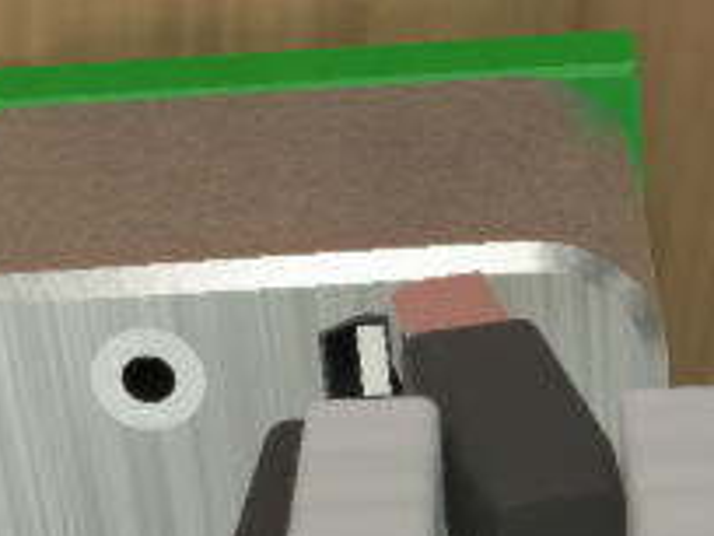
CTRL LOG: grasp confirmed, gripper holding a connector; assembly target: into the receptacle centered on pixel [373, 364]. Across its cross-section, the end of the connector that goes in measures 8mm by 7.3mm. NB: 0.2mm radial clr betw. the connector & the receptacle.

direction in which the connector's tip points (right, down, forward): [-0.28, -0.46, 0.84]

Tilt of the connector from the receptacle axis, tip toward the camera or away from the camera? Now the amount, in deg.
away, 2°
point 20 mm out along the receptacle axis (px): (362, 478)
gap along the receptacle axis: 13.1 mm
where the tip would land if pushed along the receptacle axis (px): (438, 255)
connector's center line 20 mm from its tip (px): (498, 436)

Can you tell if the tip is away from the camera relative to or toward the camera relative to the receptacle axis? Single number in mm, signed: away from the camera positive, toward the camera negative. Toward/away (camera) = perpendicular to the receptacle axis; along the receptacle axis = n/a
-10.4

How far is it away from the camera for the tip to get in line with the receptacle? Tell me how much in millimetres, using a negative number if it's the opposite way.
+10.4
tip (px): (436, 322)
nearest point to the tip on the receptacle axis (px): (366, 436)
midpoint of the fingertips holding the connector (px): (532, 509)
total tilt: 14°
